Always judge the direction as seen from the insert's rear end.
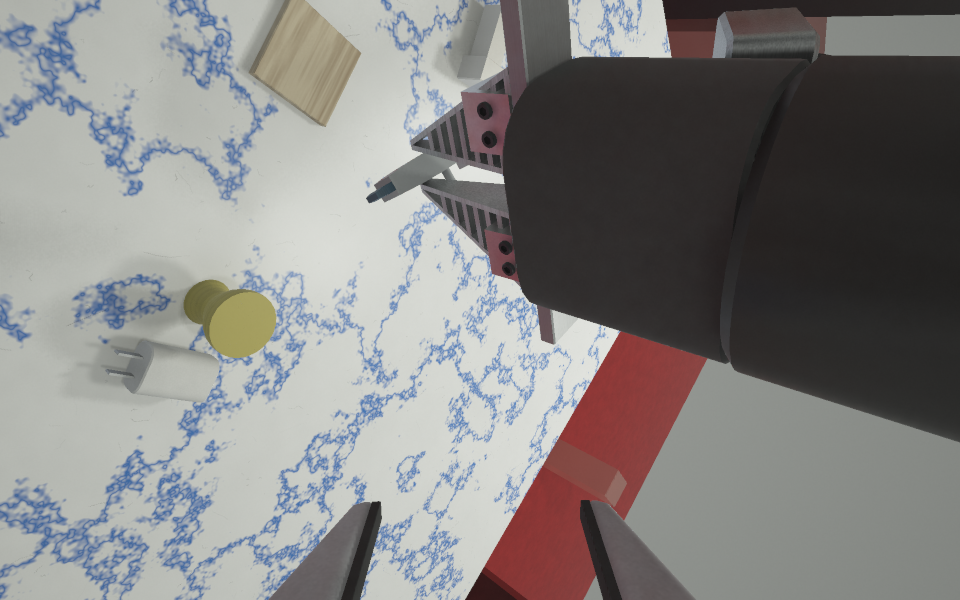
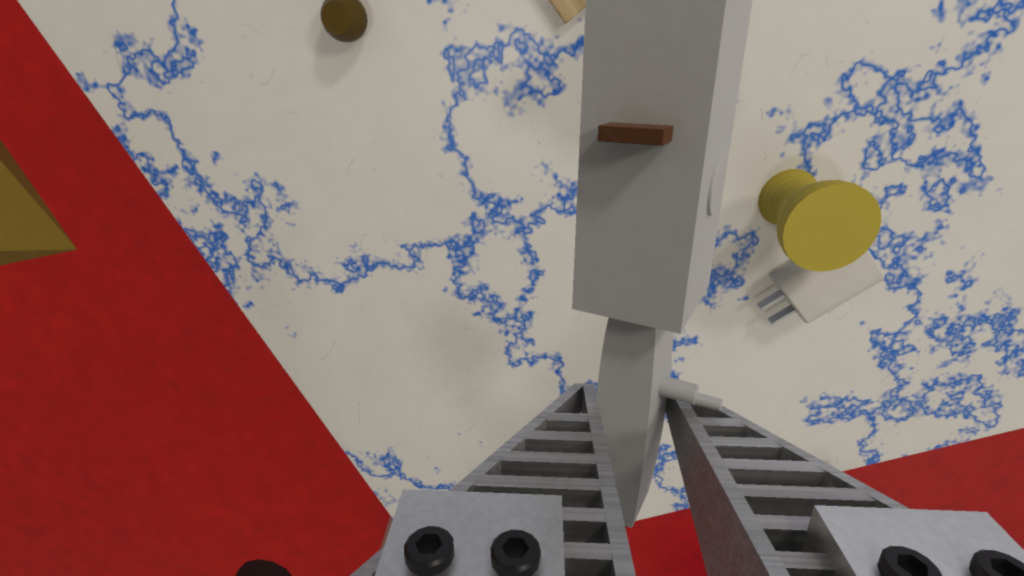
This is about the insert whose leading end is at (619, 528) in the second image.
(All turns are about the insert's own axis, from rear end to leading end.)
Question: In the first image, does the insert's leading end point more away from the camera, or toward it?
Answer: Toward
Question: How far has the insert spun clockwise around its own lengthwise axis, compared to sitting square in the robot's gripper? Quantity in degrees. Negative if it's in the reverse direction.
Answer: +26
